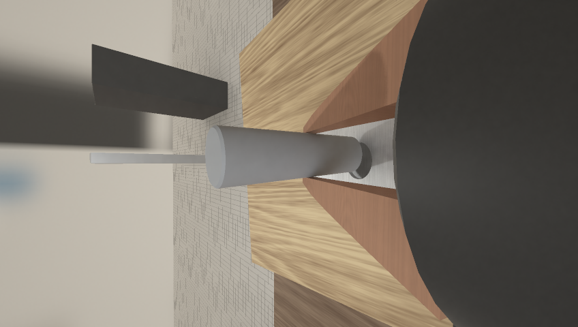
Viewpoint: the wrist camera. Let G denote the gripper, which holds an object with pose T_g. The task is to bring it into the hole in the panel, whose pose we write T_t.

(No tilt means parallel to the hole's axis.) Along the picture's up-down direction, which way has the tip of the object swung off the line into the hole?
Upward
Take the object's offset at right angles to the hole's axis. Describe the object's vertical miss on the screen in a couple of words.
Too far up
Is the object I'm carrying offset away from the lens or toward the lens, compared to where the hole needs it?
It's offset away from the lens.
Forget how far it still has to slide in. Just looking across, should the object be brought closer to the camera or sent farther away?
closer
